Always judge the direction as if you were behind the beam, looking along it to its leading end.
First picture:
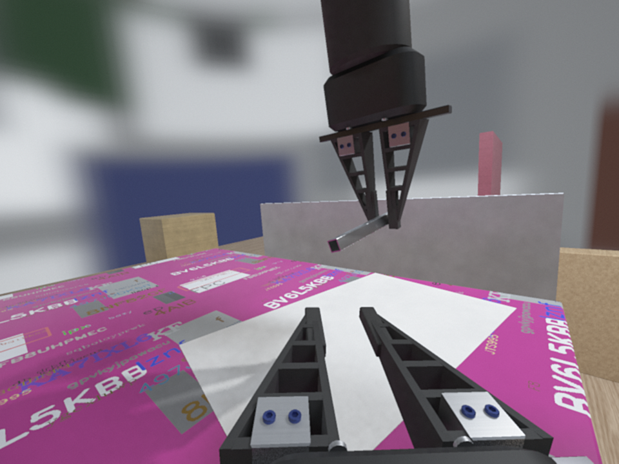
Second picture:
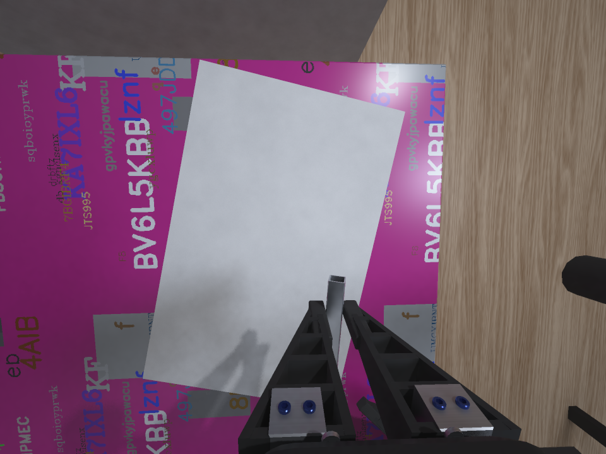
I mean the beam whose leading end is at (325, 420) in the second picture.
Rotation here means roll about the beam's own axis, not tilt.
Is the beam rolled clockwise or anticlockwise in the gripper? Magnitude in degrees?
16° clockwise
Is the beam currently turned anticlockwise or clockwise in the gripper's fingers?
Clockwise
